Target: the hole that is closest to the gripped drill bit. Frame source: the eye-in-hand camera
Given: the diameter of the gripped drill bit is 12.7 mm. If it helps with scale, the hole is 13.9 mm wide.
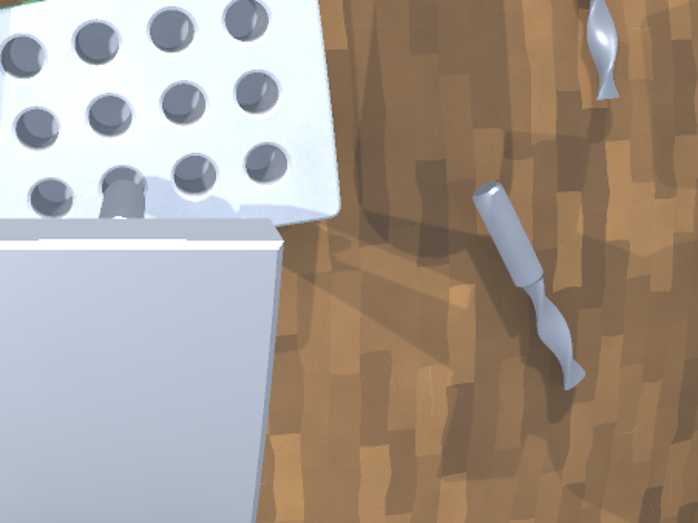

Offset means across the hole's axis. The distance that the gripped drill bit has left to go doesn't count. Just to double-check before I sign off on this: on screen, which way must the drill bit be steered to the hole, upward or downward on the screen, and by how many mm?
Downward, 1.0 mm
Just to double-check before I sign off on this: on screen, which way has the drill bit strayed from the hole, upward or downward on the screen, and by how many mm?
Upward, 1.0 mm
